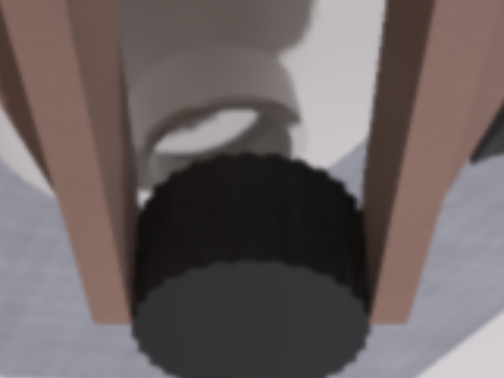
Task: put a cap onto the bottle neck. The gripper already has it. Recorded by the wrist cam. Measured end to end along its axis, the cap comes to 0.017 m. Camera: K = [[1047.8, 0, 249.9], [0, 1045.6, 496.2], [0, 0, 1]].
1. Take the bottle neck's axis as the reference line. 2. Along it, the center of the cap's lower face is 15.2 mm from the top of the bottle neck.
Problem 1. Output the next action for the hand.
Swing the cap's rear end 11 deg right and 8 deg away from the camera, pivoting on its leading end. Move the cap 1.8 mm left and 3.9 mm away from the camera. Then slide it straight on.
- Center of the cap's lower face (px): (251, 232)
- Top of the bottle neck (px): (221, 161)
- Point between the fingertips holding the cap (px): (250, 285)
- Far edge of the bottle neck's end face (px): (232, 209)
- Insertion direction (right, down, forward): [-0.20, -0.93, 0.32]
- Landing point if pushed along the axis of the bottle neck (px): (229, 141)
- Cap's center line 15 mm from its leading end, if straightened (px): (273, 328)
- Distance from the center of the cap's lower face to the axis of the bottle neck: 4.3 mm
